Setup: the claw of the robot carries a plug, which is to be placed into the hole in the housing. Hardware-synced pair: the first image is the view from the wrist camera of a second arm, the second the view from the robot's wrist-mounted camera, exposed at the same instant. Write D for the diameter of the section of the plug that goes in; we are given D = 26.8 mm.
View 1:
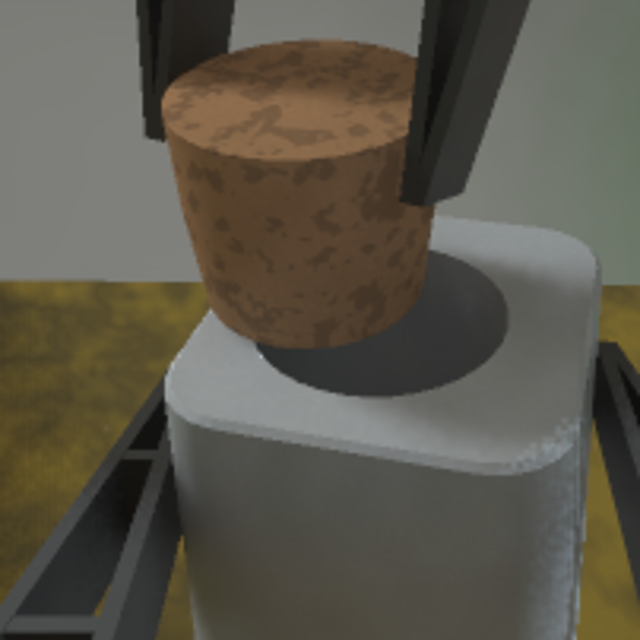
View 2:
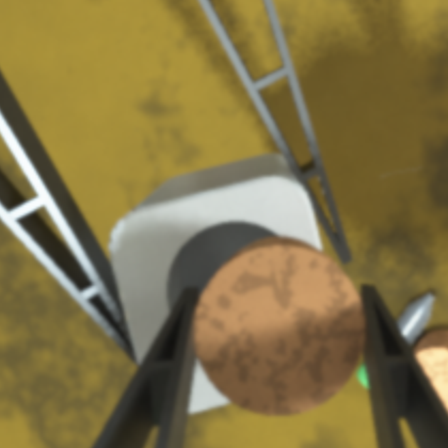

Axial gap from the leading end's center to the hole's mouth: 1 mm
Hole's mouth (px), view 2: (236, 289)
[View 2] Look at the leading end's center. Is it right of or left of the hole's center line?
Right
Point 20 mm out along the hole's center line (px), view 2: (230, 322)
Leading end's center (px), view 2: (279, 295)
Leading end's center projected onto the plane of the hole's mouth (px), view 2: (279, 294)
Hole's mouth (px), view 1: (379, 312)
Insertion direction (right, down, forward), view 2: [-0.06, -0.04, 1.00]
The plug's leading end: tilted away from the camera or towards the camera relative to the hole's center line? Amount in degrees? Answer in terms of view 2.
2° away
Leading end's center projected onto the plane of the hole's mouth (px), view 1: (316, 286)
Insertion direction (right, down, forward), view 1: [0.01, 0.92, 0.40]
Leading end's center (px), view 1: (316, 280)
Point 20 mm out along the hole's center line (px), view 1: (375, 143)
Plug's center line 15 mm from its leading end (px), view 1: (308, 160)
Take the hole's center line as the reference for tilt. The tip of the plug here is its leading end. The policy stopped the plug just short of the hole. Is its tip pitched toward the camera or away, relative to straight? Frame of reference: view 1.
Its tip is pitched away from the camera.
